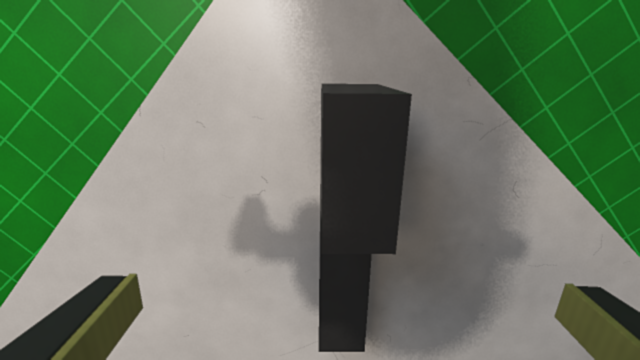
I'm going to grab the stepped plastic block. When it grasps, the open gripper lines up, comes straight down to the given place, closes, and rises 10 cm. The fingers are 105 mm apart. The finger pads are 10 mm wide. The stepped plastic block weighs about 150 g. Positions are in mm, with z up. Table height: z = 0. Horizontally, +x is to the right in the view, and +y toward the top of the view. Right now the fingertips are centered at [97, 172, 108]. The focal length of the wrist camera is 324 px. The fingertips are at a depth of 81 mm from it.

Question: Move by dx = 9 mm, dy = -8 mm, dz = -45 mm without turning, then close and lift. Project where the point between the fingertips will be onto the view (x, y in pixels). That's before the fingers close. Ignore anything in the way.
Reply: [362, 235]

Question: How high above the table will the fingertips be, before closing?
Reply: 63 mm

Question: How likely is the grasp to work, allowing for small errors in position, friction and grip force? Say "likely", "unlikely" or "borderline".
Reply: borderline
